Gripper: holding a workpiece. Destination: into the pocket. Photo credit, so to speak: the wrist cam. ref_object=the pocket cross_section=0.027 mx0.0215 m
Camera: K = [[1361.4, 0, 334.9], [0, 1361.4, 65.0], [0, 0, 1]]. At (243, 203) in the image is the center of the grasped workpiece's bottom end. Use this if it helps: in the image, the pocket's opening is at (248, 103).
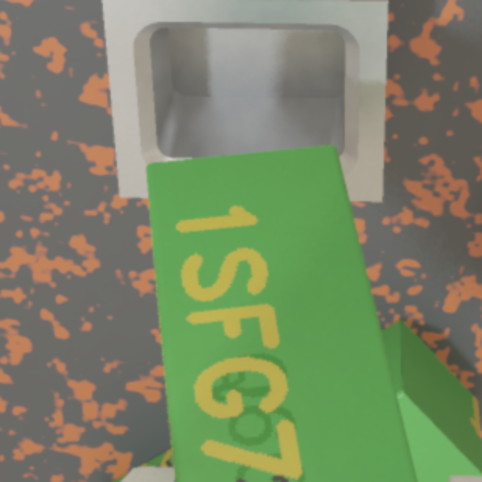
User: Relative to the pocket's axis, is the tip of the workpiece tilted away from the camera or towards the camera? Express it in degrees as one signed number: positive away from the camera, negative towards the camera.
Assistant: -11

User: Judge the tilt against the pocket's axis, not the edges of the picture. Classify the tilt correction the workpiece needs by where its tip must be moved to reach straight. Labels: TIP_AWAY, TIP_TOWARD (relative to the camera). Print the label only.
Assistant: TIP_AWAY

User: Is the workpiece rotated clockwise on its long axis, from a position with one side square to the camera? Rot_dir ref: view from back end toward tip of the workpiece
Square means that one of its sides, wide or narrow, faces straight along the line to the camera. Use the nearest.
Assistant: Yes

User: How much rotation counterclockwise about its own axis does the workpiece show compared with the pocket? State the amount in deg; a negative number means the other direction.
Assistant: -1

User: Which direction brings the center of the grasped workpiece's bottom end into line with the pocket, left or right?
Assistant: Left

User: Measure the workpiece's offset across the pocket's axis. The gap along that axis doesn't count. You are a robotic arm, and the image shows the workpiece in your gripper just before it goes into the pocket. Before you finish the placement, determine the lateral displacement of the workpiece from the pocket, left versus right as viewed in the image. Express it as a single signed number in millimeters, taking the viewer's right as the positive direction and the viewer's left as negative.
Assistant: +1.2 mm

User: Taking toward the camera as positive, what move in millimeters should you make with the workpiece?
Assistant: 3.7 mm

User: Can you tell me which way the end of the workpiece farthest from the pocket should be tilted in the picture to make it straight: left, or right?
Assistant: Left

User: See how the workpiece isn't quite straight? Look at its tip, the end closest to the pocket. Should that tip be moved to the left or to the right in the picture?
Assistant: Right
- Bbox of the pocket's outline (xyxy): [146, 34, 345, 169]
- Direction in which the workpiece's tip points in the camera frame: [-0.17, -0.66, 0.73]
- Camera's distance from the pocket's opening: 19.1 cm

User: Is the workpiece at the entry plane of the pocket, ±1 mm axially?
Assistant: No
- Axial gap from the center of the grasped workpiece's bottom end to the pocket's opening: 18.4 mm
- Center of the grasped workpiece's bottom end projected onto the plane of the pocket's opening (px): (253, 126)
